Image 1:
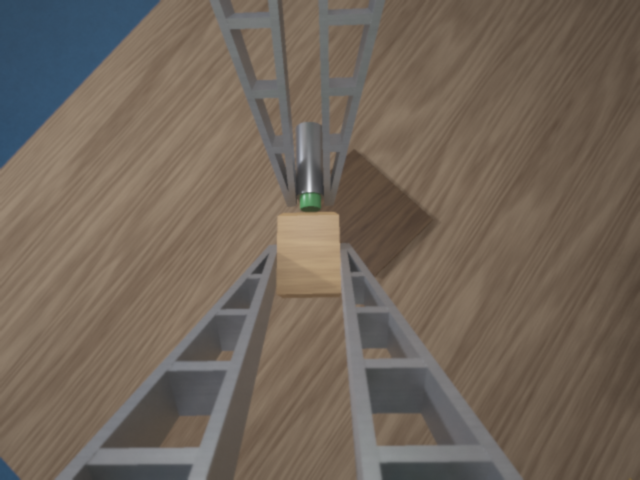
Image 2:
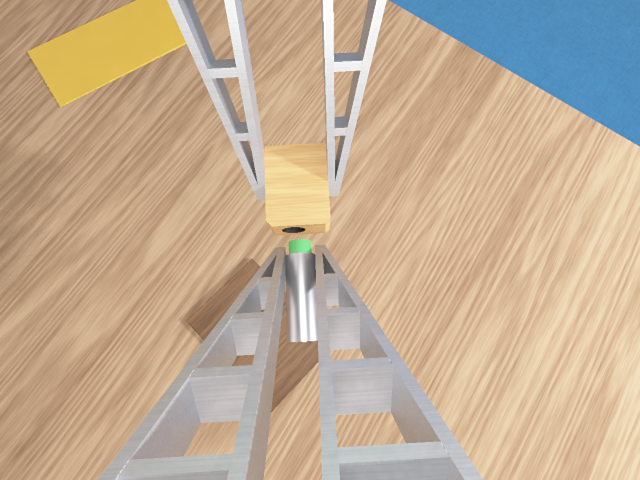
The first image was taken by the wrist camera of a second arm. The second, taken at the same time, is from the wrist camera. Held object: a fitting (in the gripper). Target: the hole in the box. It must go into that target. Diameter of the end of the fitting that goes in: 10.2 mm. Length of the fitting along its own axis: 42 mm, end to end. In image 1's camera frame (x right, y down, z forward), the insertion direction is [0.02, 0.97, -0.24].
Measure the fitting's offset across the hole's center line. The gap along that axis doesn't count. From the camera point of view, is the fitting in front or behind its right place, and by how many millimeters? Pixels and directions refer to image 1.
Behind, 2.4 mm
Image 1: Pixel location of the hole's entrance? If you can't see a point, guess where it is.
[315, 217]
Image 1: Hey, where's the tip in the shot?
[310, 209]
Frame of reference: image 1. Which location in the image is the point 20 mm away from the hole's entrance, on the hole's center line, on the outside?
[314, 178]
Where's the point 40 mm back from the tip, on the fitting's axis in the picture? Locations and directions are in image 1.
[309, 134]
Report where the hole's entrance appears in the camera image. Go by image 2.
[293, 230]
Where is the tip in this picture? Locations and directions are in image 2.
[299, 241]
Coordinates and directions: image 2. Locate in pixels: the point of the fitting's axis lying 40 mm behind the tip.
[303, 334]
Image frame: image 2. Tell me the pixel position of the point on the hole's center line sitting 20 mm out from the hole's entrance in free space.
[295, 275]
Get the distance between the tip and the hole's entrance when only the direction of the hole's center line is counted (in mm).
4.9 mm
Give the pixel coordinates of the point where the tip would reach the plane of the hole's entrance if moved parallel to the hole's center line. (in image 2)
[299, 231]
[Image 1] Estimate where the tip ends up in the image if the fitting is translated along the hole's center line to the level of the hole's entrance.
[310, 219]
